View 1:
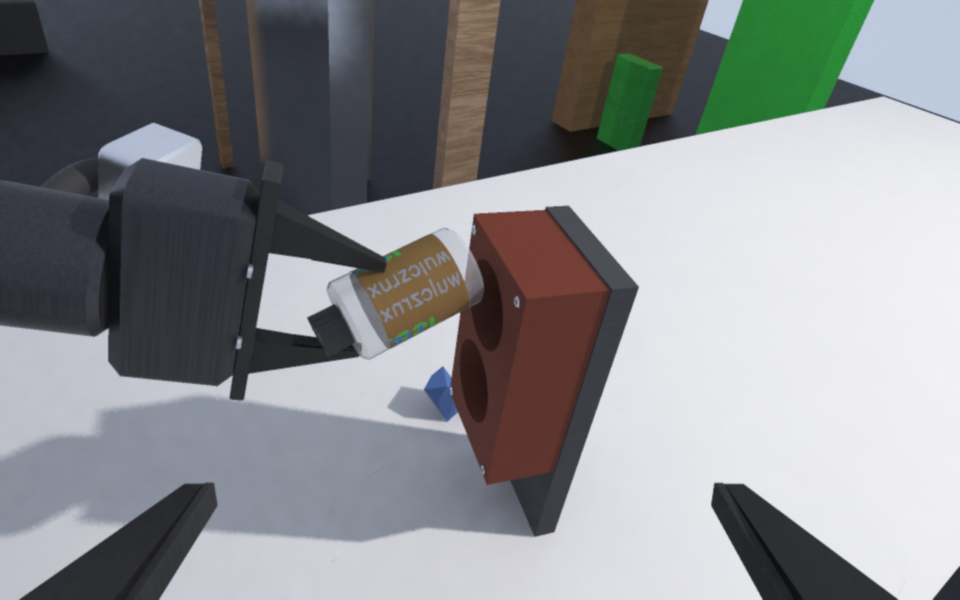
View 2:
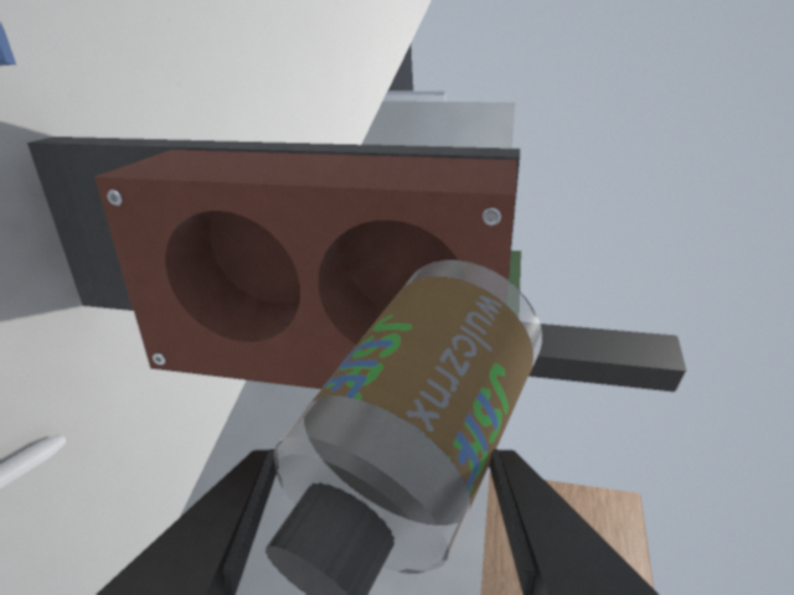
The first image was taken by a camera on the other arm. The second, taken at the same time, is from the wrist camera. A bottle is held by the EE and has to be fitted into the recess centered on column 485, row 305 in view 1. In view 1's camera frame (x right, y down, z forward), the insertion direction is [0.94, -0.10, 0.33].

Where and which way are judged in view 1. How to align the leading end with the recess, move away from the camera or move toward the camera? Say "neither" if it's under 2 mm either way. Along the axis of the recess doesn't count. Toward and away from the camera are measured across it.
Away

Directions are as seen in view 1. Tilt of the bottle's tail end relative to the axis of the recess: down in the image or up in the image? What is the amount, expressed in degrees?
Down, 21 degrees

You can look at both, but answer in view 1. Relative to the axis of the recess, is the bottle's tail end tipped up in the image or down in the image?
Down
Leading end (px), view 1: [464, 263]
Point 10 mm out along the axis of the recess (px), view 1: [464, 307]
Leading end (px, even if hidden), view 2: [472, 316]
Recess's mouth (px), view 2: [391, 293]
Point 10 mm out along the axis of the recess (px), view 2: [383, 310]
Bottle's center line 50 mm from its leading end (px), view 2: [370, 482]
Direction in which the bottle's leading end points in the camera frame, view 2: [0.47, -0.59, 0.66]
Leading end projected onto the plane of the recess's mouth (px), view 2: [475, 294]
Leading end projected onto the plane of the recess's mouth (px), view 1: [491, 261]
